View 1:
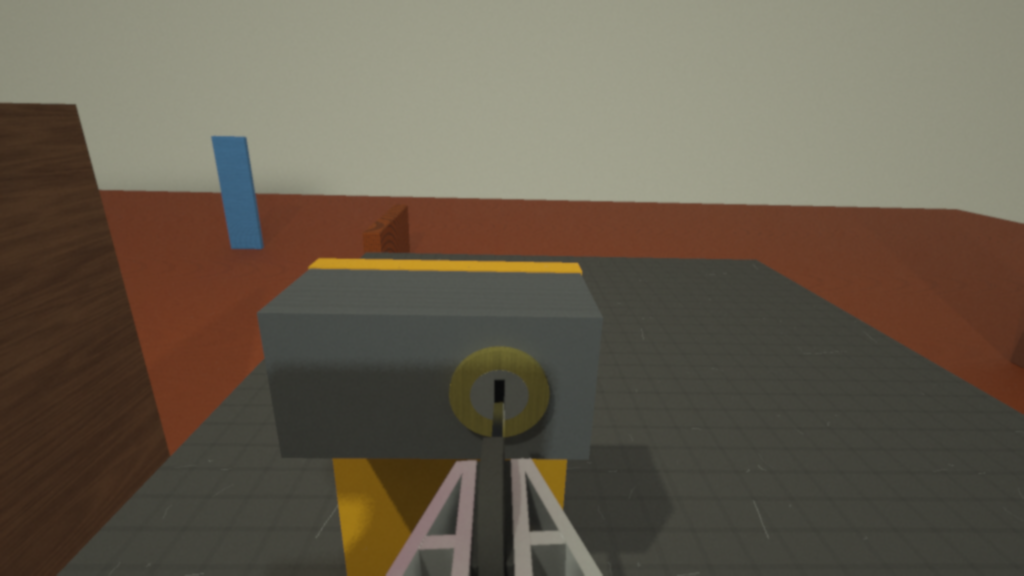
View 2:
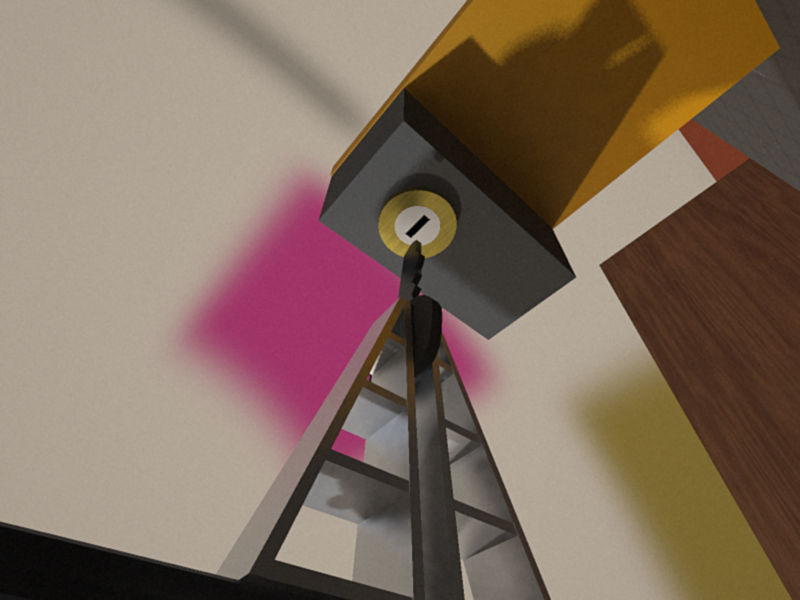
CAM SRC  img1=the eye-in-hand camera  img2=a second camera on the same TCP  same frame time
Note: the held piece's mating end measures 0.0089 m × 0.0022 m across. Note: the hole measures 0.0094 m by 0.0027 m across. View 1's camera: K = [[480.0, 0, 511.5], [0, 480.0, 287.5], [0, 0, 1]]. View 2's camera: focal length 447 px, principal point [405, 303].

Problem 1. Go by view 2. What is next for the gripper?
Tilt the held piece's tail end 6 degrees right and 8 degrees toward the camera, pivoting on its tip. Roll it 3 degrees clockwise, as seen from its tail end. Shift the held piece 0.6 mm right and 0.5 mm toward the camera. Then guide it straight in.
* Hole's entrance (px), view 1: [499, 395]
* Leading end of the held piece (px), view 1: [499, 415]
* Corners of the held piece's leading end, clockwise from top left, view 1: [494, 410], [504, 409], [504, 420], [495, 420]
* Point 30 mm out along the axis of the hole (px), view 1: [499, 481]
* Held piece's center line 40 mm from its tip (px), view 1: [494, 531]
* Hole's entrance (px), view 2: [417, 226]
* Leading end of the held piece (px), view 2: [416, 243]
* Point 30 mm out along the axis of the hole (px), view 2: [419, 282]
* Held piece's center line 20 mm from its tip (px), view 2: [410, 290]
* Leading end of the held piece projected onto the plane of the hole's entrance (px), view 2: [415, 228]
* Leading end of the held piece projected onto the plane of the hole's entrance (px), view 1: [499, 393]

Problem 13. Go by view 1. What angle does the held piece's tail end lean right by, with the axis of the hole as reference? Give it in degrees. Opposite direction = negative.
-1

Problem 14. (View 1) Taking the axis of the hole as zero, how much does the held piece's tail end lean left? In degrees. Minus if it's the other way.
+1
